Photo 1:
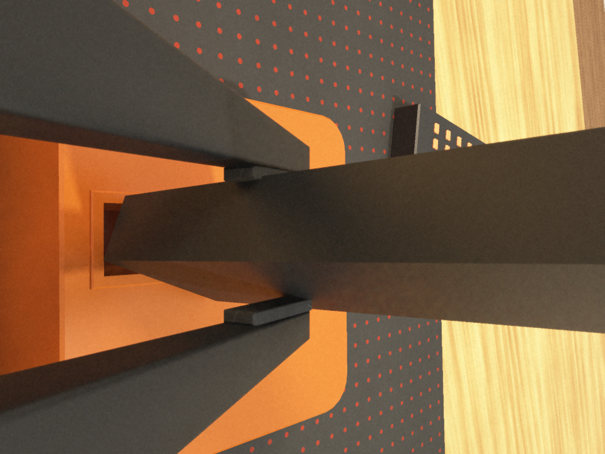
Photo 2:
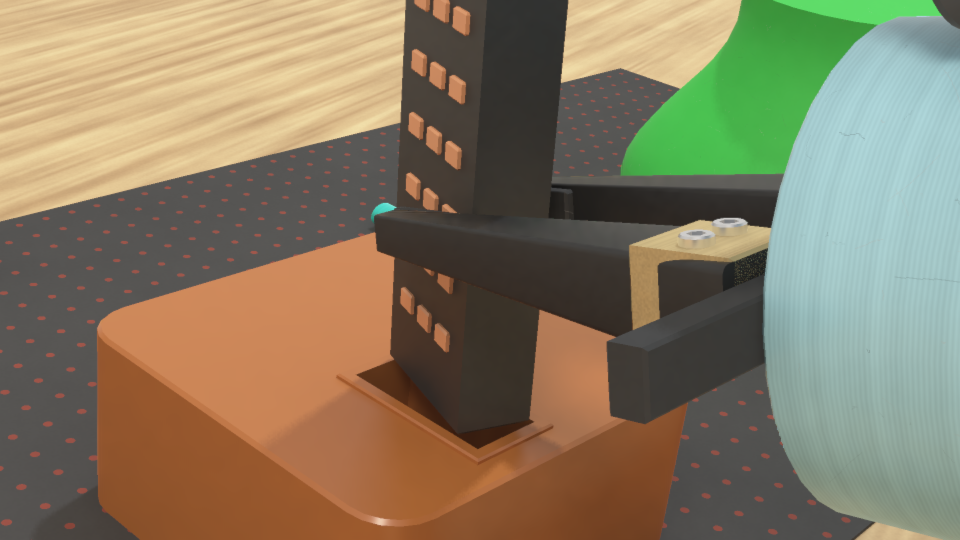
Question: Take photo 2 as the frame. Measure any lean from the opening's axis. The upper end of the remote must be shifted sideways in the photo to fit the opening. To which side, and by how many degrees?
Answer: Right, 2.7°

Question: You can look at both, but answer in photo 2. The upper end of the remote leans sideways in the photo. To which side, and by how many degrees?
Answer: Left, 2.7°

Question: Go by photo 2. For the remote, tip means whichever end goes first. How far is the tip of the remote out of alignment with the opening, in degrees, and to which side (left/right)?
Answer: 2.7 degrees, right

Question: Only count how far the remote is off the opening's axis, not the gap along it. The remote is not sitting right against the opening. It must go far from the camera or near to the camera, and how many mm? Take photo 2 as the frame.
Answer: Near to the camera, by 2.3 mm.

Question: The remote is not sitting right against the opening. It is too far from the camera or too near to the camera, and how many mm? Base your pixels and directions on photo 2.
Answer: Too far from the camera, by 2.3 mm.

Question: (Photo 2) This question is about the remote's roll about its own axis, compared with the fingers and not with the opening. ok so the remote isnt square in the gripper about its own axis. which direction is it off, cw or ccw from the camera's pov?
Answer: cw

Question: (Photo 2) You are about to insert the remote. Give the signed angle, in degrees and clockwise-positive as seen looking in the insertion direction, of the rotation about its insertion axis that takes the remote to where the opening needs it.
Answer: -21.0°

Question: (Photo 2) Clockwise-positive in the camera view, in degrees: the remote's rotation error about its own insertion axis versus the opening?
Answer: 21.0°

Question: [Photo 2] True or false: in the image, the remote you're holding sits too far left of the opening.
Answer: False

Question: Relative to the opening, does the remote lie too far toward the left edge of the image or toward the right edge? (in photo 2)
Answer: It lies too far toward the right edge.
